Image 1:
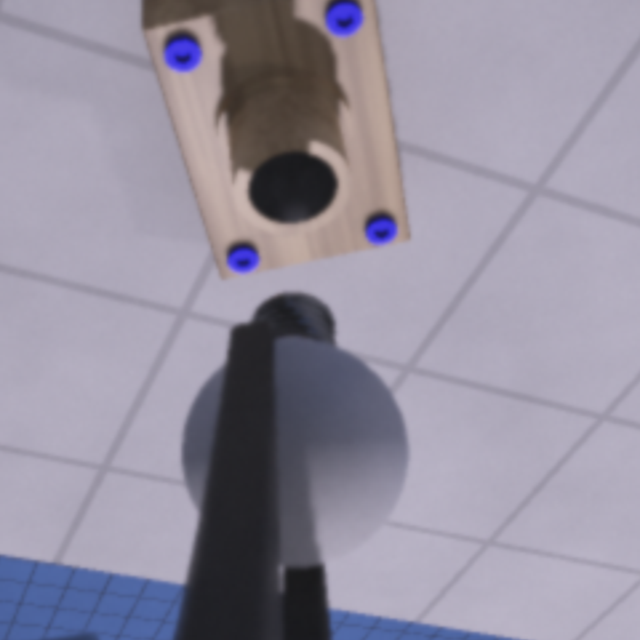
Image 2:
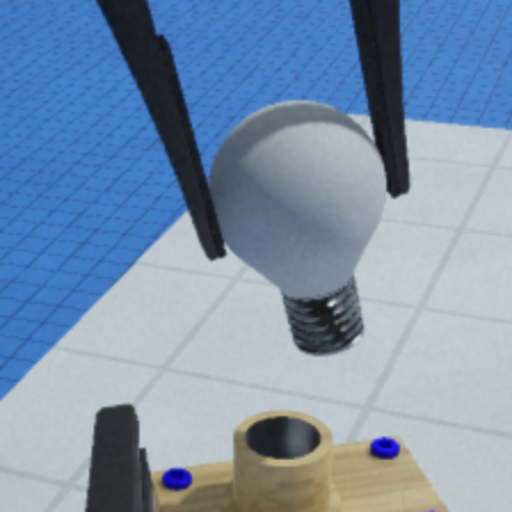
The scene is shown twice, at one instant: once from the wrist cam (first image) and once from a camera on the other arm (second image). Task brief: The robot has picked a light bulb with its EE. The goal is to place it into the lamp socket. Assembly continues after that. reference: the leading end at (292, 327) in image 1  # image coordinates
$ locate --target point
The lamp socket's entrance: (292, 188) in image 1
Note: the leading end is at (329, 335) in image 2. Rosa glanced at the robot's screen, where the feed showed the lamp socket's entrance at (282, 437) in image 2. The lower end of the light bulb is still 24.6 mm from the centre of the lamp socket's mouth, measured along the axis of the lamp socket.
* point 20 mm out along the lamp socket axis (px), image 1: (305, 268)
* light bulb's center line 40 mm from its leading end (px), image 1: (295, 490)
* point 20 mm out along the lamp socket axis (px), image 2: (284, 351)
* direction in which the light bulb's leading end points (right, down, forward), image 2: [0.27, 0.78, 0.56]
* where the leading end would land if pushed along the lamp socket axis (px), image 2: (325, 443)
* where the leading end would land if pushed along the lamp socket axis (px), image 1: (278, 227)

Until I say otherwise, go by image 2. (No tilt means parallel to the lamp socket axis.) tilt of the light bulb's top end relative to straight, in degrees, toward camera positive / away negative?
+7°

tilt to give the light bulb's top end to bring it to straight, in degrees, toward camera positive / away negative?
-7°

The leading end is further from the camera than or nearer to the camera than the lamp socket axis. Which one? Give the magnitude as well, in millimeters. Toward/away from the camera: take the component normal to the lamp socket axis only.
nearer, 1.5 mm

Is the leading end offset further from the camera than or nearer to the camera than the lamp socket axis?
nearer

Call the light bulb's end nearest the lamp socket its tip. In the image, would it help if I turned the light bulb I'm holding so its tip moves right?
No

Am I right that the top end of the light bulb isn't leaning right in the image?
Yes

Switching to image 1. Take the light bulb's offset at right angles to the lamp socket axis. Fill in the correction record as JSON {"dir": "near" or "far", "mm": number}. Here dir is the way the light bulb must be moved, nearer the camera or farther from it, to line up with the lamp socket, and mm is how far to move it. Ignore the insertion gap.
{"dir": "near", "mm": 7.8}
